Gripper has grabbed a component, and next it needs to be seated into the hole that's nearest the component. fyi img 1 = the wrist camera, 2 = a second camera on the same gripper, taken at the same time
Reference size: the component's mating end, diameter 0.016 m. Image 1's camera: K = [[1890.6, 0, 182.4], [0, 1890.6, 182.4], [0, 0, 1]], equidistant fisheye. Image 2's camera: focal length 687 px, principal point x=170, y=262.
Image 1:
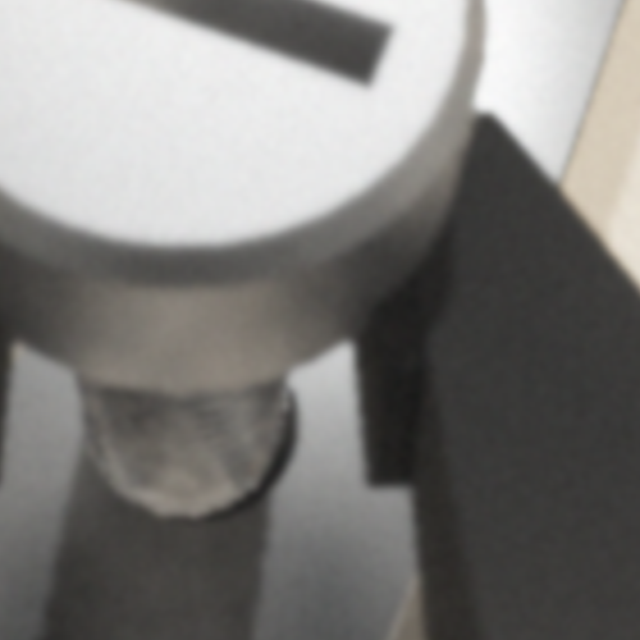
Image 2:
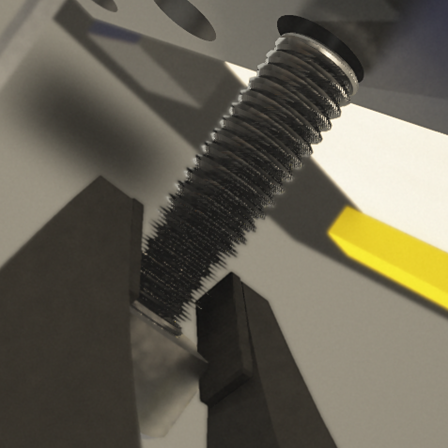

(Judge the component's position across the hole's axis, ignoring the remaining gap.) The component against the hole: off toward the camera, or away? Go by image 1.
toward the camera

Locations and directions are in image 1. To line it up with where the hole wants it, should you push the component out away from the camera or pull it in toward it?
Push out

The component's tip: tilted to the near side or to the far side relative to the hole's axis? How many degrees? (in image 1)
0°

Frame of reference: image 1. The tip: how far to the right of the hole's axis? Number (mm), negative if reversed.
-1.0

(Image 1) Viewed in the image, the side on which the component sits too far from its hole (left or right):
Left
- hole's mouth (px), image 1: x=194, y=421
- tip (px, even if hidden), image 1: x=182, y=422
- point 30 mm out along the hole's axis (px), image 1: x=197, y=274
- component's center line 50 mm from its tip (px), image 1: x=182, y=132
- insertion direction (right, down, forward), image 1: [0.00, 0.44, 0.90]
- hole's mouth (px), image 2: x=319, y=50
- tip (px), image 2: x=320, y=62
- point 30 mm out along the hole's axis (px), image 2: x=212, y=198
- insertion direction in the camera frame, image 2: [0.59, -0.81, 0.00]
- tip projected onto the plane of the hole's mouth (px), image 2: x=326, y=54
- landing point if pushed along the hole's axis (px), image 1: x=182, y=429
